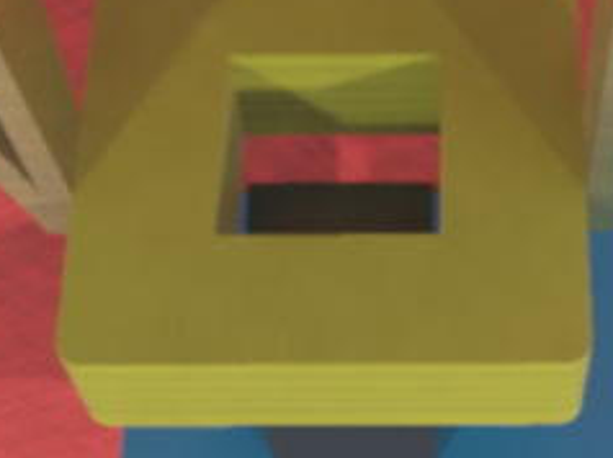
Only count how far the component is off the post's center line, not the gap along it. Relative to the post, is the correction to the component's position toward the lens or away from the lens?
Toward the lens
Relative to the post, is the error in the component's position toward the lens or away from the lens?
Away from the lens
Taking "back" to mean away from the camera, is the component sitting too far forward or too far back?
too far back
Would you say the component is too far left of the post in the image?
No
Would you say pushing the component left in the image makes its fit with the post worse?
No
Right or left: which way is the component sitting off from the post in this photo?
right
